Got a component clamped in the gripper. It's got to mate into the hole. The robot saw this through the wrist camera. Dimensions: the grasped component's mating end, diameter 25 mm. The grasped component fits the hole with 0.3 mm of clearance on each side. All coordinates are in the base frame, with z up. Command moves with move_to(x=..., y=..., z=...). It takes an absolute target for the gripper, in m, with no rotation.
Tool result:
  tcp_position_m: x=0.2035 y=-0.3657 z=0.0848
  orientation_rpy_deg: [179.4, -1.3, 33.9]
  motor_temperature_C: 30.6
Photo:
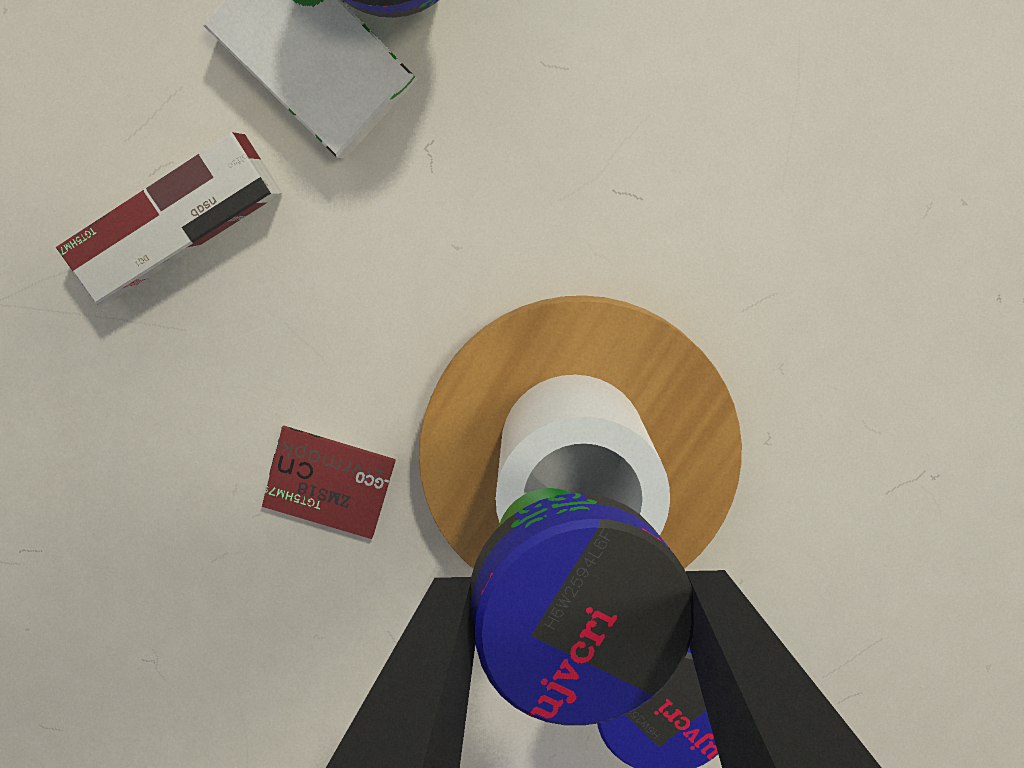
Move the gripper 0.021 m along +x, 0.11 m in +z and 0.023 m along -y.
move_to(x=0.2245, y=-0.3887, z=0.1948)
